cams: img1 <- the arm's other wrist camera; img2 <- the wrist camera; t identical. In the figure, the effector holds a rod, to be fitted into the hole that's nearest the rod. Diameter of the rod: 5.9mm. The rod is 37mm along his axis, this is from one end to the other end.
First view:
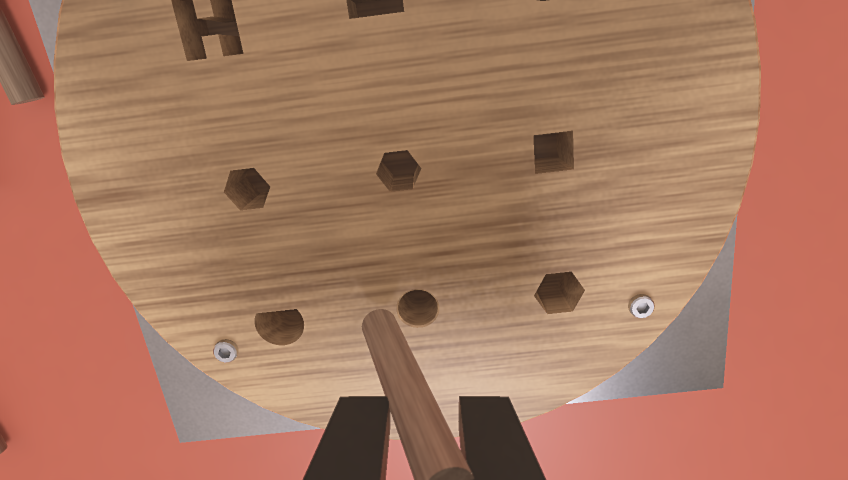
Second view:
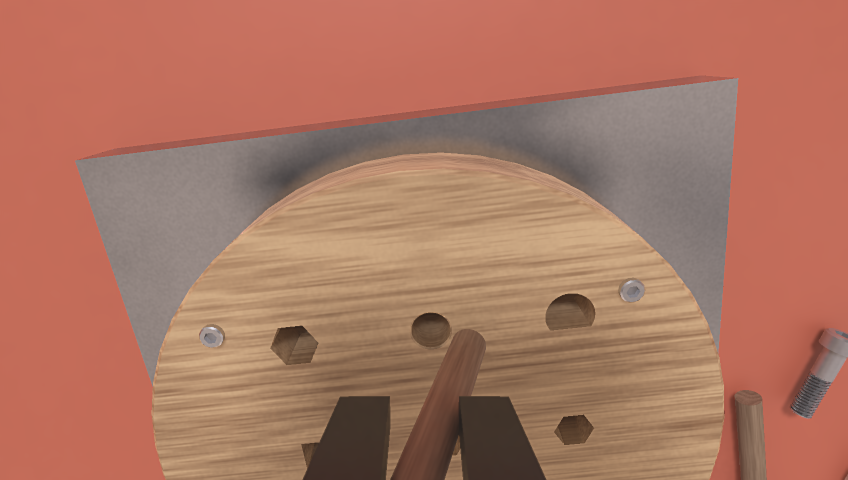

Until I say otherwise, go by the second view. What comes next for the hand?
Swing the rod's tail end 16° to the right, pivoting on its tip. Shift the rod 6.5 mm to the left. Then push it straight in.
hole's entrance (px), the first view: (417, 308)
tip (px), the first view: (379, 324)
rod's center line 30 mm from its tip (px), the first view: (428, 443)
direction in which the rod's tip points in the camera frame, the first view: [-0.27, -0.31, 0.91]
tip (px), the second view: (469, 344)
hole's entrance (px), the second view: (430, 330)
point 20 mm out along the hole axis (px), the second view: (432, 399)
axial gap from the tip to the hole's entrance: 5.2 mm
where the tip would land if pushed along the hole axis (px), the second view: (466, 329)
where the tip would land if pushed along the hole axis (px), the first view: (381, 310)

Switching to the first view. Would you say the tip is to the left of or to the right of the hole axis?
left

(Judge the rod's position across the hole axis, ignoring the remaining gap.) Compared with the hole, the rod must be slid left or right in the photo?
Right

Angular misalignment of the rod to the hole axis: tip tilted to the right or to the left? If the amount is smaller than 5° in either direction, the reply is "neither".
left

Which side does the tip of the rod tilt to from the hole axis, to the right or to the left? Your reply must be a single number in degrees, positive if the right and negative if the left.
-16
